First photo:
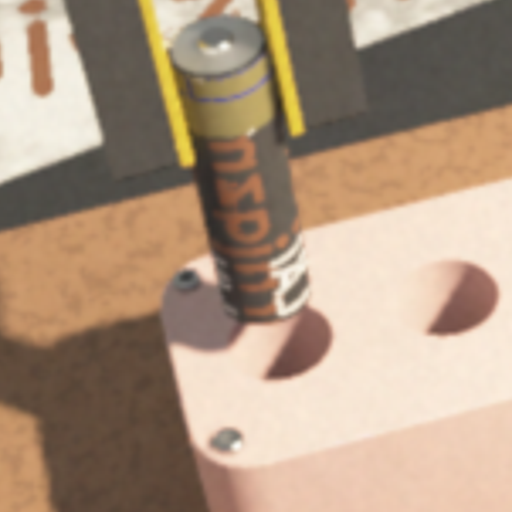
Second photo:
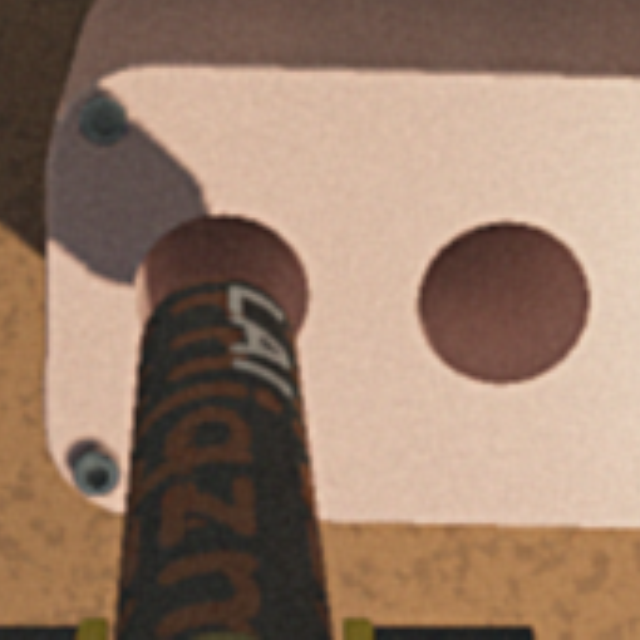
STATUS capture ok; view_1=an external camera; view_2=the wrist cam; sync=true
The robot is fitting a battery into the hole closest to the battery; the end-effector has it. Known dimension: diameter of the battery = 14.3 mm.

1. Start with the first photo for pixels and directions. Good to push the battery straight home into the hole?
Yes. It's lined up and straight, so slide it straight in.
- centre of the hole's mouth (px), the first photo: (280, 340)
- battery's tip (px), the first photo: (266, 294)
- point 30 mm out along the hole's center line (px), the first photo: (251, 204)
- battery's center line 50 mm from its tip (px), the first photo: (216, 44)
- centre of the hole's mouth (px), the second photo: (222, 296)
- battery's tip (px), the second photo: (217, 350)
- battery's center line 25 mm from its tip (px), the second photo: (221, 564)
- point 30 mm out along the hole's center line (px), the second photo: (224, 524)
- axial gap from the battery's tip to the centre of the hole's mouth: 10 mm
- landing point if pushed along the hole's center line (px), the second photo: (217, 288)
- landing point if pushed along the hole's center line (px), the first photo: (276, 338)
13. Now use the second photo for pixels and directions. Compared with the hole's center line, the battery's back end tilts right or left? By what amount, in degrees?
right, 1 deg
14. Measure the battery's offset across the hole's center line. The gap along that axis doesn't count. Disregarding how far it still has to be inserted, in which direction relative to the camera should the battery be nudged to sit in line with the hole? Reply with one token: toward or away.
away
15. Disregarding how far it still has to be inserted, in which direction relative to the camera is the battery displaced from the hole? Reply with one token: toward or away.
toward
